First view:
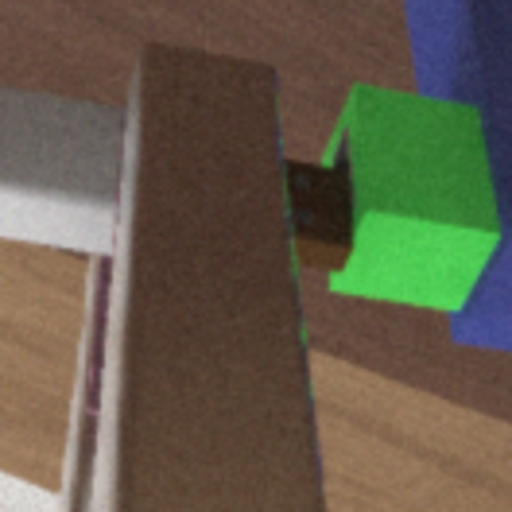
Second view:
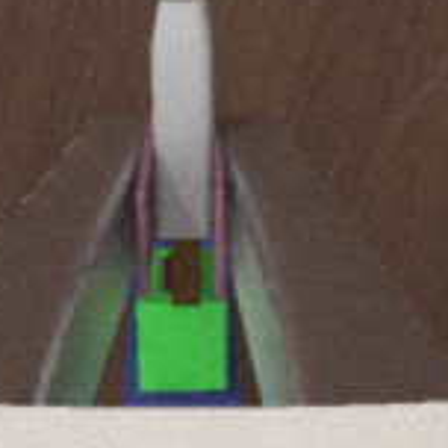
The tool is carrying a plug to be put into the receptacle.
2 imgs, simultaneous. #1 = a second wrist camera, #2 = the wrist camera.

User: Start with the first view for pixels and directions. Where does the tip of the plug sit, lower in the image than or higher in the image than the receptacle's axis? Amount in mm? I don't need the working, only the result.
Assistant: Lower, 4.0 mm
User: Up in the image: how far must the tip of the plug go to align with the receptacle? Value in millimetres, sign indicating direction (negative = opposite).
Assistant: +4.0
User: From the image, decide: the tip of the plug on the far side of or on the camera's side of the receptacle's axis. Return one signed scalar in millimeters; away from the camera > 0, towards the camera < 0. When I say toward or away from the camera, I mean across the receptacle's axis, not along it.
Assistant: -5.3
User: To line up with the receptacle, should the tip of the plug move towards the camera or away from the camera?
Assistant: Away
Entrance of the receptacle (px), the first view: (342, 184)
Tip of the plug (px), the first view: (346, 221)
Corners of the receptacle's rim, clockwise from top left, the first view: (346, 131), (352, 208), (338, 239), (333, 161)
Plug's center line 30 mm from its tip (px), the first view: (82, 174)
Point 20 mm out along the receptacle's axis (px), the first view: (173, 153)
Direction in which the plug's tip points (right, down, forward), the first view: [0.97, 0.17, 0.19]
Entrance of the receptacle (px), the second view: (180, 273)
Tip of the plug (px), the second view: (186, 290)
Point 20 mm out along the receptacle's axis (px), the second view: (179, 157)
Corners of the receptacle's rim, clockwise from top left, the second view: (165, 258), (196, 257), (197, 290), (164, 291)
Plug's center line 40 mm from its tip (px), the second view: (182, 40)
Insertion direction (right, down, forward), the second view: [0.01, 0.97, 0.25]
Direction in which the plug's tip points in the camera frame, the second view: [0.01, 0.97, 0.25]
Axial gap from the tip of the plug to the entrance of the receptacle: 0.2 mm
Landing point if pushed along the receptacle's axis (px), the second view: (186, 291)
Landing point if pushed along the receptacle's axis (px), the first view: (348, 221)
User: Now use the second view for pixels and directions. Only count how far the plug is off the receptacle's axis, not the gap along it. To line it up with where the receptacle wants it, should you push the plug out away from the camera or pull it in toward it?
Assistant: Push out
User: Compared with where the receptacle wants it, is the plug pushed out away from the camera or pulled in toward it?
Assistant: Pulled in
